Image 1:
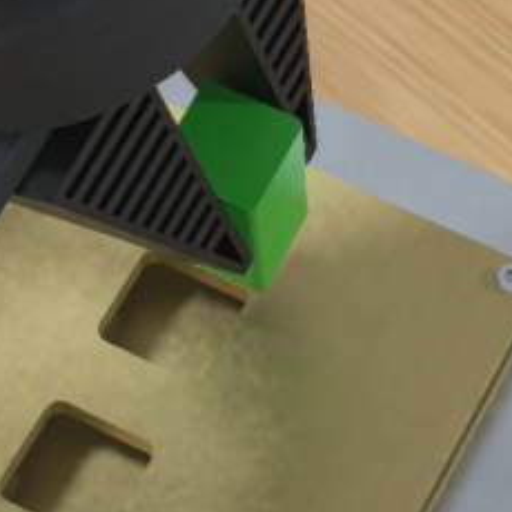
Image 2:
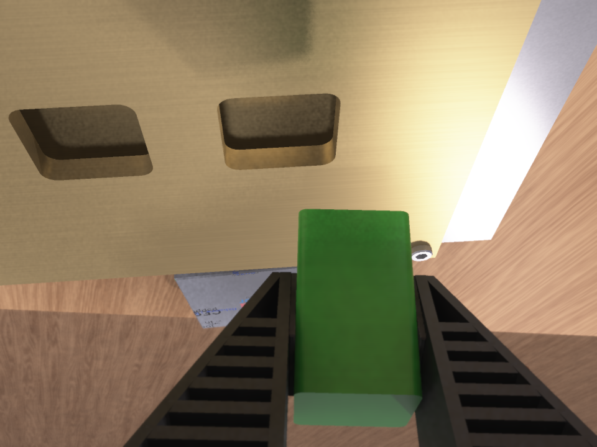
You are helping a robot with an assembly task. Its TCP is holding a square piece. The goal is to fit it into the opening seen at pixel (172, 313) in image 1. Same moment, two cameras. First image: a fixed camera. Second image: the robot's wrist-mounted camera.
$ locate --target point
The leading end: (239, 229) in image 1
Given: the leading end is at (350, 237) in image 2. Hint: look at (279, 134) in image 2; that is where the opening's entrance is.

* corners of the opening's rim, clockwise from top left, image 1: (149, 243), (253, 291), (197, 384), (91, 334)
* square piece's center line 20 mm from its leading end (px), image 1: (233, 184)
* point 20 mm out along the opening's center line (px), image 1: (171, 265)
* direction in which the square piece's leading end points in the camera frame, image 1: [0.05, 0.43, 0.90]
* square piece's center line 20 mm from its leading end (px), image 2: (352, 325)
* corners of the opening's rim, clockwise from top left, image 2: (215, 99), (341, 92), (334, 164), (226, 170)
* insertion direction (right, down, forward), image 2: [-0.08, -0.87, 0.49]
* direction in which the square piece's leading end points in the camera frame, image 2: [0.02, -0.86, 0.51]
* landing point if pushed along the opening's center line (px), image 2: (339, 154)
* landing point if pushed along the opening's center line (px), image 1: (239, 281)

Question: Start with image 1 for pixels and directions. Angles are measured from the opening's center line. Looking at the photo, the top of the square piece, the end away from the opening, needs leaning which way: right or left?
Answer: right

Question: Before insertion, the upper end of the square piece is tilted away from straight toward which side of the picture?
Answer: Left

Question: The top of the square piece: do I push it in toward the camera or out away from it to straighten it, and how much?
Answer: Out away from the camera, 4.4 degrees

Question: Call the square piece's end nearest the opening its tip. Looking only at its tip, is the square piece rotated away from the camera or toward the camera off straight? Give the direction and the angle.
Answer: Away from the camera, 4.4°

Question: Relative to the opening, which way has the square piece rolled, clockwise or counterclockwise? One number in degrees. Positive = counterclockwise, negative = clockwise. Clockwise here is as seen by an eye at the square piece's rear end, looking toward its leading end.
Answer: 0.0

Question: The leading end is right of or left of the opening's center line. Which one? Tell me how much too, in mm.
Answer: 14.2 mm right

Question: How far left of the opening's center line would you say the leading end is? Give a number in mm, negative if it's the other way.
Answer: -14.2

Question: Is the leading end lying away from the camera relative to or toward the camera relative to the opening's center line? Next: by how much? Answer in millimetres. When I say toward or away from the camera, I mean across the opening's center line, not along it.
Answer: 7.6 mm away

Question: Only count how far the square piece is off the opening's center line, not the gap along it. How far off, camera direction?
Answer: 7.6 mm too far from the camera.

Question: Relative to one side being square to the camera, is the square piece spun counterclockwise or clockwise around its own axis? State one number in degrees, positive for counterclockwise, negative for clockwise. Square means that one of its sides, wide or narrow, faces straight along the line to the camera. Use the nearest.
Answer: -34.2
